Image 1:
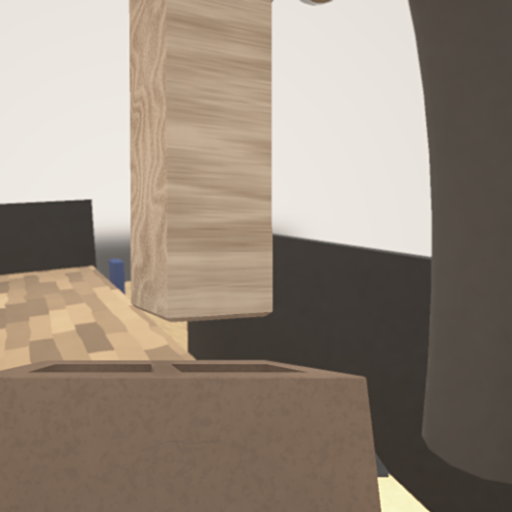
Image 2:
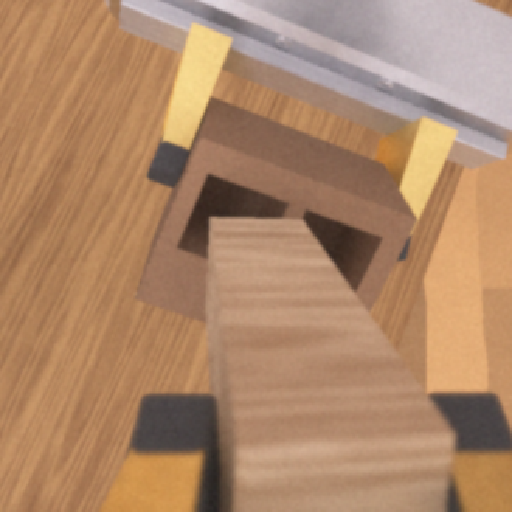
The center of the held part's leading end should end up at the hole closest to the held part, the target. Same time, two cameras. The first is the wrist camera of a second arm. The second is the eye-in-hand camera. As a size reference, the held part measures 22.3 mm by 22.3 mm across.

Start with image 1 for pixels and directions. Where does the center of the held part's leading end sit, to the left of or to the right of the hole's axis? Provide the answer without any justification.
Left
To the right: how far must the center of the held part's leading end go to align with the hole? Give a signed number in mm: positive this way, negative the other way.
7
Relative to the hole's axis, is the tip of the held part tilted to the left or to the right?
Left
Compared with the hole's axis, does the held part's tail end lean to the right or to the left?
Right
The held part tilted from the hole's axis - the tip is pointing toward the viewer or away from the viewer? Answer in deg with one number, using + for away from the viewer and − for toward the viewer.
12
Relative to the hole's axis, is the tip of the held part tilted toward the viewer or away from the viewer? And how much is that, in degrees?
Away, 12°
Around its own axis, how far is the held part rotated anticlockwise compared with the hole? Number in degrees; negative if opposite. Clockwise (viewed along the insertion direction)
19
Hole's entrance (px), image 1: x=230, y=367
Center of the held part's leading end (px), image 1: x=195, y=311
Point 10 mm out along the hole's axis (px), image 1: x=228, y=318
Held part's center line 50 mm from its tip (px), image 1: x=194, y=78
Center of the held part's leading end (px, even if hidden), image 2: x=253, y=262
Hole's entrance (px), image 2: x=232, y=225
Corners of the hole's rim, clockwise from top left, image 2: x=207, y=173, x=289, y=203, x=256, y=275, x=176, y=248
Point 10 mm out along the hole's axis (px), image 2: x=231, y=244
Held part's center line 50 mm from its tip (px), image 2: x=284, y=360
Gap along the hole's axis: 12 mm
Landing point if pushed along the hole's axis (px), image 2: x=253, y=239
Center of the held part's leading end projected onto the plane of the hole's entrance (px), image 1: x=197, y=367
